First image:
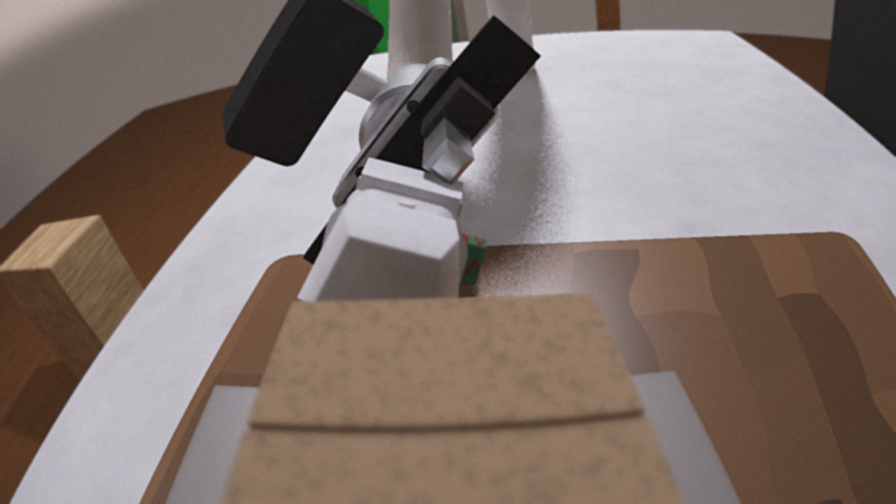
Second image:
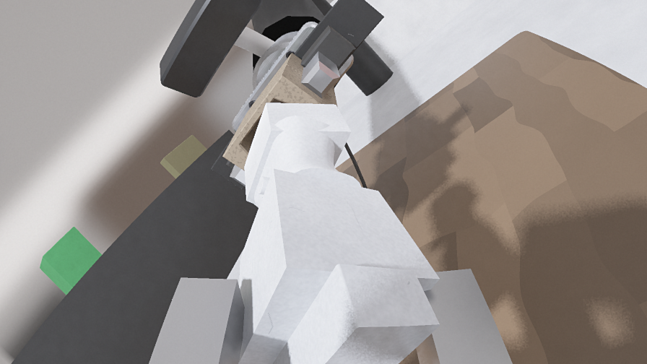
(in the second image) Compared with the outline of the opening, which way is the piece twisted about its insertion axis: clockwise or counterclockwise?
It's twisted counterclockwise.
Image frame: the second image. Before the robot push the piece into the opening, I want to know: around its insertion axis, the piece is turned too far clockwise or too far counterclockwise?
Too far counterclockwise
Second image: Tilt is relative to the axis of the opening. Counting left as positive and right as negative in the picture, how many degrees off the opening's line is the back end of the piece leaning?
-13°
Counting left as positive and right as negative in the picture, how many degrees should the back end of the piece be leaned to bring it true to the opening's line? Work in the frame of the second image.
13°
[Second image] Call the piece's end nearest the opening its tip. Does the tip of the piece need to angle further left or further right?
Further right
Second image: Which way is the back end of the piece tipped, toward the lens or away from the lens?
Away from the lens
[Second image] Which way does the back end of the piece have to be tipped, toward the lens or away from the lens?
Toward the lens
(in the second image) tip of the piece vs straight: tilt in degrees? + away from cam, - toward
-5°
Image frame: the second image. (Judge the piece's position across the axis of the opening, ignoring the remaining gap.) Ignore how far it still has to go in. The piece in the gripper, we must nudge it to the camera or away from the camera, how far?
Away from the camera, 10.1 mm.
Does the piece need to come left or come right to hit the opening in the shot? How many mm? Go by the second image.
Left, 0.9 mm
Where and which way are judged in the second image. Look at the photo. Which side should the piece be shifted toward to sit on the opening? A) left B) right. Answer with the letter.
A
